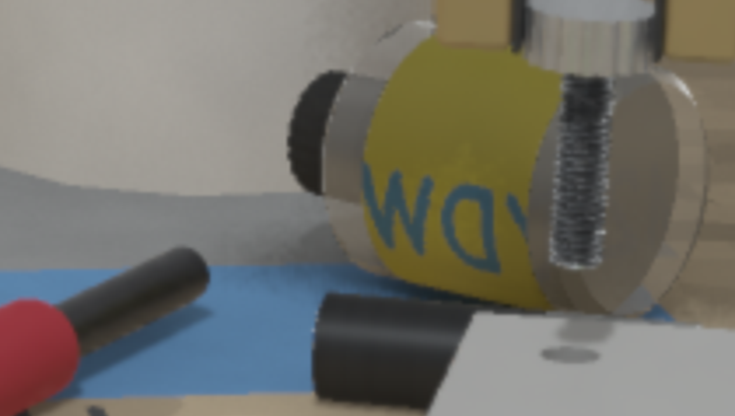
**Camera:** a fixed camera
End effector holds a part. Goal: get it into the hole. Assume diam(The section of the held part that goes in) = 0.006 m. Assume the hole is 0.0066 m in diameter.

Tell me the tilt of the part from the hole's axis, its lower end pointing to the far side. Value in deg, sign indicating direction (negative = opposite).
+2
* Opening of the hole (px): (570, 355)
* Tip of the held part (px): (575, 262)
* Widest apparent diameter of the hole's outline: 60 px
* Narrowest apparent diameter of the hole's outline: 16 px
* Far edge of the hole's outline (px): (570, 346)
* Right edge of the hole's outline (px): (600, 356)
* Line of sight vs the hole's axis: 74°
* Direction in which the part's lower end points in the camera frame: [-0.06, 0.95, 0.31]
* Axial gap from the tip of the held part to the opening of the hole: 0.010 m
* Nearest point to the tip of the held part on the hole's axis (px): (574, 262)
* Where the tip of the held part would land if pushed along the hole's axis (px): (571, 354)
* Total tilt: 2°
